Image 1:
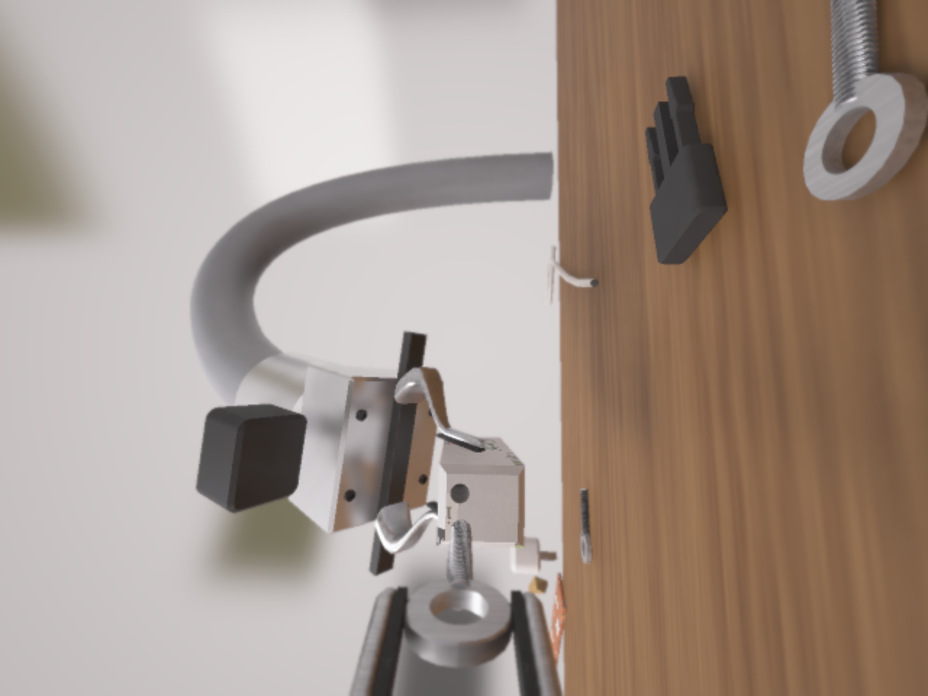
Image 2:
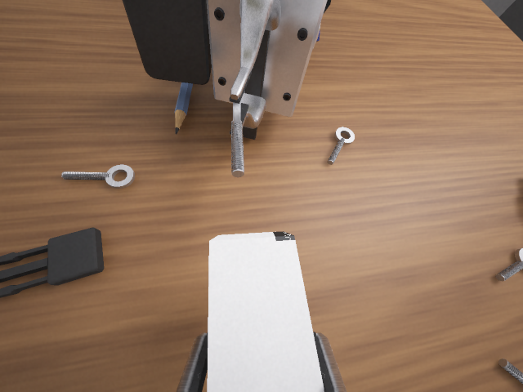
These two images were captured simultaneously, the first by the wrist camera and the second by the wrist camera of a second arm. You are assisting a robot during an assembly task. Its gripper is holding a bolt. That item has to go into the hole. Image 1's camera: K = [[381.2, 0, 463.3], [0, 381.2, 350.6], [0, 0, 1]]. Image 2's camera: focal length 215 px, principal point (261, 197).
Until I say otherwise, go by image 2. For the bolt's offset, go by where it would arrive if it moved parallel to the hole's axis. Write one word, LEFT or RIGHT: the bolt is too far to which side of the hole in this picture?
RIGHT

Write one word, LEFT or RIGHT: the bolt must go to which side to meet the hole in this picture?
LEFT

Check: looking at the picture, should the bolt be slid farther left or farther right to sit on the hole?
Farther left

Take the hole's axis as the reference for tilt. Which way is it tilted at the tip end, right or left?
left

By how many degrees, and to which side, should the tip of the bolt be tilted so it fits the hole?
1.9° to the right

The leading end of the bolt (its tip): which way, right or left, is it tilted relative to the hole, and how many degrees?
Left, 1.9°
